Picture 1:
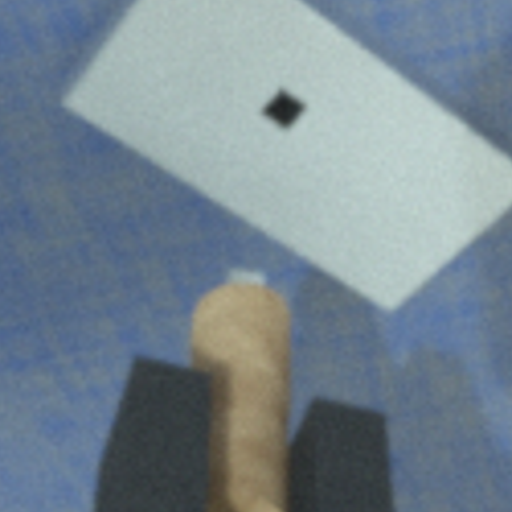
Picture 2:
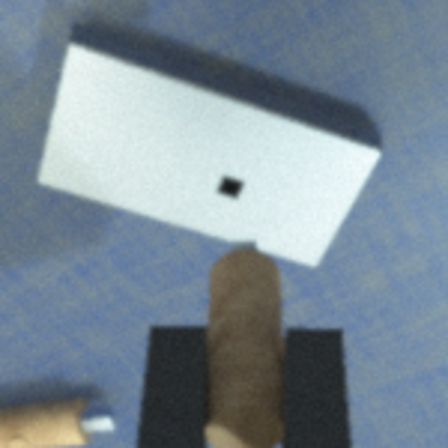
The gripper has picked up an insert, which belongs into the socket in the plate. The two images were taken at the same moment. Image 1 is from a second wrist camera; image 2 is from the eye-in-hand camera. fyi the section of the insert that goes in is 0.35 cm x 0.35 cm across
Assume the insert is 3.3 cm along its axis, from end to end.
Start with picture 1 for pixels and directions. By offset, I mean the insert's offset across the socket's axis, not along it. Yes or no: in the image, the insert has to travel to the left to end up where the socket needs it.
No
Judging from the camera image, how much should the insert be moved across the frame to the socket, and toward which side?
4.5 mm toward the right
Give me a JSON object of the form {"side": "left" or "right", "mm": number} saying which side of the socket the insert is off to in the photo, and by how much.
{"side": "left", "mm": 4.5}
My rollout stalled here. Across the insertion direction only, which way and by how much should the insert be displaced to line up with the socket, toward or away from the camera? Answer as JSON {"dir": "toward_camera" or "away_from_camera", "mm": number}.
{"dir": "toward_camera", "mm": 5.4}
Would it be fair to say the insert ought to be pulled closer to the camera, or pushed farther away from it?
pulled
